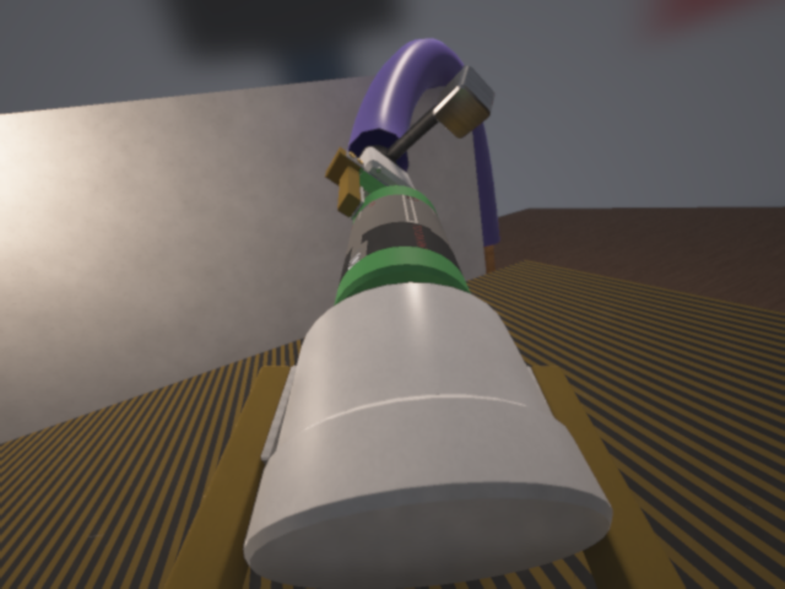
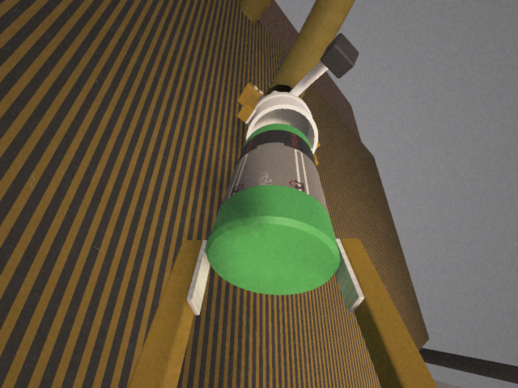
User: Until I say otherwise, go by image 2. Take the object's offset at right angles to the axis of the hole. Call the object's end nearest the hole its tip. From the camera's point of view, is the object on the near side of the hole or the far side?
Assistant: The far side.
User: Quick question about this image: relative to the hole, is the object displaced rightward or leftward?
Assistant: It's displaced leftward.
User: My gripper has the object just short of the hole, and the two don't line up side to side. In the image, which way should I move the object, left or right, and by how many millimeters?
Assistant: Right, 6.0 mm
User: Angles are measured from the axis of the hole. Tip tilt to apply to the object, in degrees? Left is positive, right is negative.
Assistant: +3°
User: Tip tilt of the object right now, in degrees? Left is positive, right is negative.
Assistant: -3°
